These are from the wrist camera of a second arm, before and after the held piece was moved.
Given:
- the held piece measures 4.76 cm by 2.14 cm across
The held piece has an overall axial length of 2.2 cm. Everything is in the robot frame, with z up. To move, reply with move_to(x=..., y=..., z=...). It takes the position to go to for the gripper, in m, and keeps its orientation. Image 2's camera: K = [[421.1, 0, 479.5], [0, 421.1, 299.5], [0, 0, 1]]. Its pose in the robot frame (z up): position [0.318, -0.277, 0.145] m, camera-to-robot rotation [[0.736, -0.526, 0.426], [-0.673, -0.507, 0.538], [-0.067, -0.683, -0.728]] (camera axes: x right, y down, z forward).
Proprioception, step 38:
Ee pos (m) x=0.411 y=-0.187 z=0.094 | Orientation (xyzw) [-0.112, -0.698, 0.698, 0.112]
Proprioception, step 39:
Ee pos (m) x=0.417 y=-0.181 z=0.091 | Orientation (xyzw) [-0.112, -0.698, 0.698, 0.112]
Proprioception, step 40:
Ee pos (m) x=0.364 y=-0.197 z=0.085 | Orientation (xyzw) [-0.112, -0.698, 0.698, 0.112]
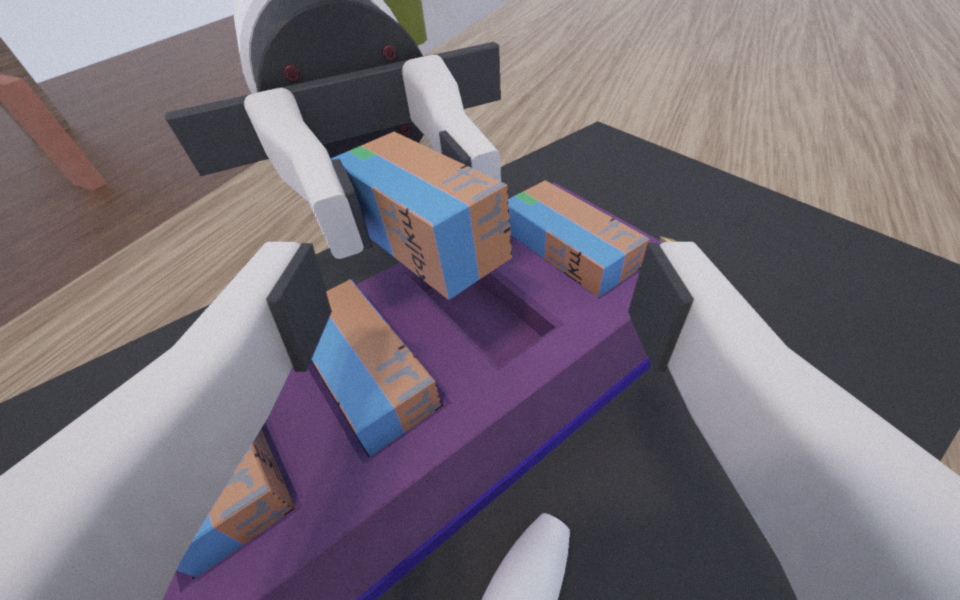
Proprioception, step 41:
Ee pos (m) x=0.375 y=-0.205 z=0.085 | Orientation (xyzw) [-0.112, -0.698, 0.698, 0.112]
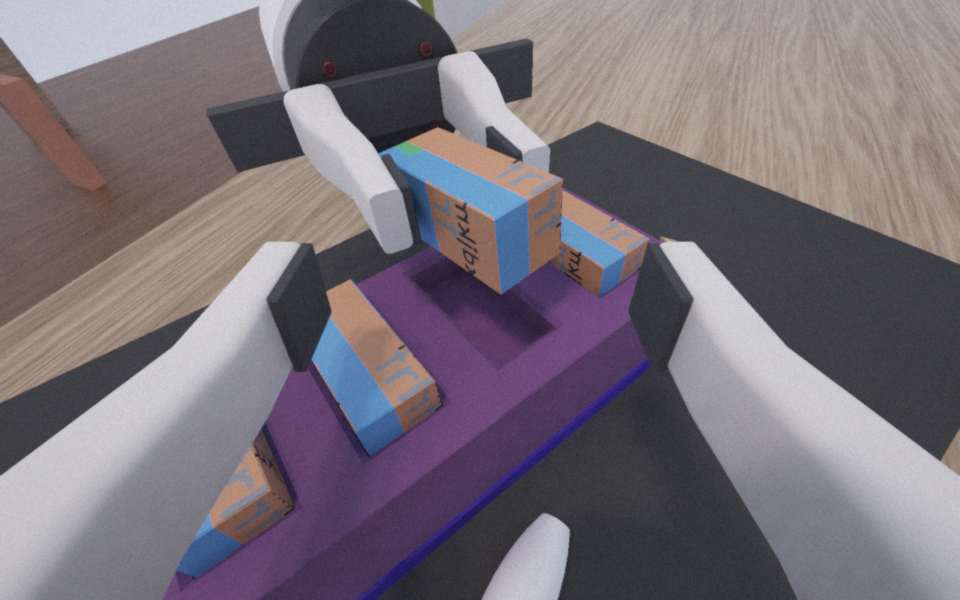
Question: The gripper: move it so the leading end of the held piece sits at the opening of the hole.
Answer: move_to(x=0.373, y=-0.207, z=0.063)
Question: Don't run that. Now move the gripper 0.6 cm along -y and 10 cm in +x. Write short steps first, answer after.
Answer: Now at x=0.375 y=-0.205 z=0.085
Move by x=0.100 y=-0.006 z=0.000
x: 0.375 + 0.100 = 0.475
y: -0.205 - 0.006 = -0.211
z: 0.085 + 0.000 = 0.085
Answer: move_to(x=0.475, y=-0.211, z=0.085)
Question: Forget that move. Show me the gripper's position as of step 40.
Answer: x=0.364 y=-0.197 z=0.085
